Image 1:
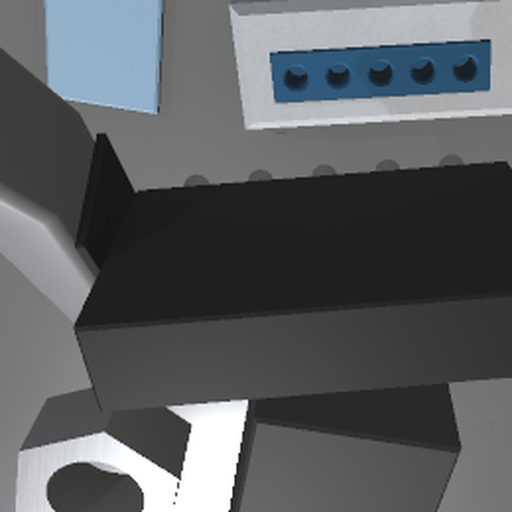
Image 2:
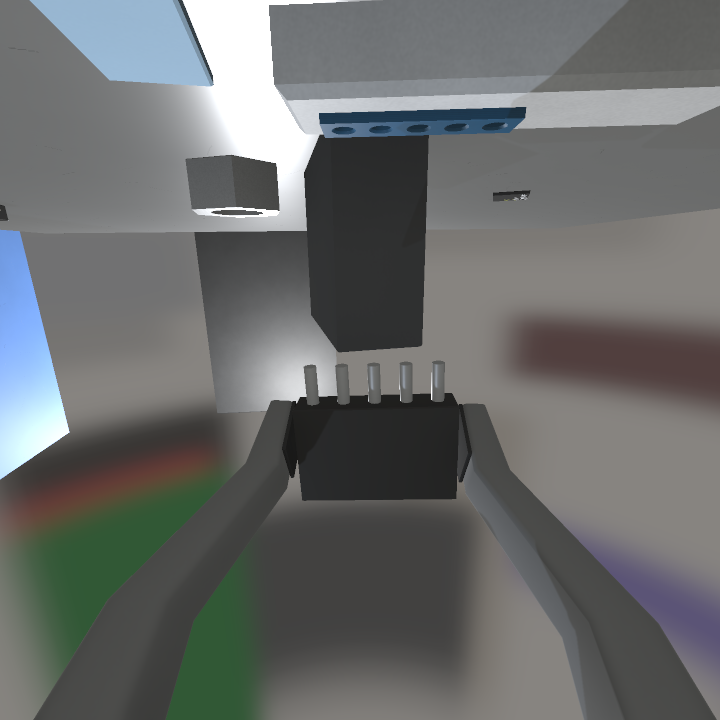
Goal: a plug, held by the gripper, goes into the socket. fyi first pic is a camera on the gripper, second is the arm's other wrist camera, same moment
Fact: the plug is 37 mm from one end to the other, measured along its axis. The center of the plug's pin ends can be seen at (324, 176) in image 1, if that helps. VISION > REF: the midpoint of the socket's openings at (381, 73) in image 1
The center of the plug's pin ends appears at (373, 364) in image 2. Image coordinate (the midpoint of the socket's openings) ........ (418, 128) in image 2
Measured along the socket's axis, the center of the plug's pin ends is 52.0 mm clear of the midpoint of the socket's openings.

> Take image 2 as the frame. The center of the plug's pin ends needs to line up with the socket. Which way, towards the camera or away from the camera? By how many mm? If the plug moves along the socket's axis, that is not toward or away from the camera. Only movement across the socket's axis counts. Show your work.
Image 2: leading end at (373, 364), socket at (418, 128)
Image 1: leading end at (324, 176), socket at (381, 73)
Let g be the gap along the axis, d the offset away from image 2's camera, and s the offset to the right in image 2
s ≈ -9.8 mm
In image 2 it looks 49.4 mm out along the axis: 0.96 g + 0.28 d + 0.01 s = 49.4
In image 1 it looks 10.7 mm out along the axis: 0.26 g + 0.96 d + 0.11 s = 10.7
Solving: g = 52.1 mm, d = -1.8 mm
Answer: 1.8 mm away
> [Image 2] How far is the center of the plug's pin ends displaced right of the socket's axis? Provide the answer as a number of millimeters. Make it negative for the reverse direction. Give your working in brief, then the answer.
Leading end at (373, 364), socket at (418, 128)
Gap along the axis ≈ 52.0 mm
Pushed straight in, it lands at (372, 128)
Its miss has a component of 46.4 px left
Scale that way ≈ 4.74 px/mm
Offset = 46.4 / 4.74 = 9.8 mm
Answer: -9.8
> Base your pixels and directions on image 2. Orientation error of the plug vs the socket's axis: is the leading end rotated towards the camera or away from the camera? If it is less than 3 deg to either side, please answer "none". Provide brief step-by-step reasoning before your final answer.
Leading end at (373, 364)
30 mm back along its center line: (377, 469)
If it were straight, that would be at (373, 470)
The difference has a component of 1.6 px away from the camera
At about 2.05 px/mm, that's 1.6 / 2.05 = 0.8 mm
Its back end leans asin(0.8 / 30) = 2° that way, so its leading end points towards the camera
Answer: none
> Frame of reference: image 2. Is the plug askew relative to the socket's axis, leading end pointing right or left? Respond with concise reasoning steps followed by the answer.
Leading end at (373, 364)
30 mm back along its center line: (377, 469)
If it were straight, that would be at (373, 470)
The difference has a component of 3.5 px right
At about 3.68 px/mm, that's 3.5 / 3.68 = 1.0 mm
Its back end leans asin(1.0 / 30) = 2° that way, so its leading end points left
Answer: Left
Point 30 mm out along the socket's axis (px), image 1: (391, 124)
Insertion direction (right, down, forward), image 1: [-0.02, -0.50, 0.87]
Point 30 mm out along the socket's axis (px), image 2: (415, 273)
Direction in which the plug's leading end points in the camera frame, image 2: [-0.05, -0.96, -0.29]
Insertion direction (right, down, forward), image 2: [-0.01, -0.96, -0.27]
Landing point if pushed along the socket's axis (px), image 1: (328, 70)
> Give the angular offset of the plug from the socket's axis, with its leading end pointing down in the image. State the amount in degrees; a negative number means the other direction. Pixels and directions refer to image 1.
-1
